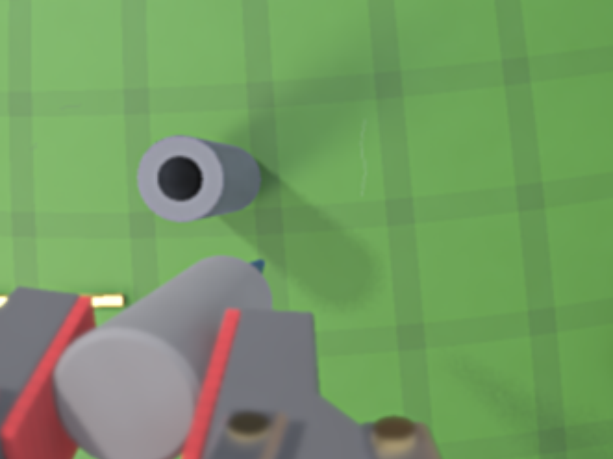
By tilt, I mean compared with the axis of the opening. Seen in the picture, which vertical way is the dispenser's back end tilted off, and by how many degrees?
Down, 3°
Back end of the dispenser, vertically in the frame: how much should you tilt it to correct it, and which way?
3°, up
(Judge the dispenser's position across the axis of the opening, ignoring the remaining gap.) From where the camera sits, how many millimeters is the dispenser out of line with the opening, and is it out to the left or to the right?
24.8 mm, to the right
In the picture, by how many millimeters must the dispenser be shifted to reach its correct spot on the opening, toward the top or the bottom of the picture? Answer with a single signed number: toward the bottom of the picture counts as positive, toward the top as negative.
-21.0 mm
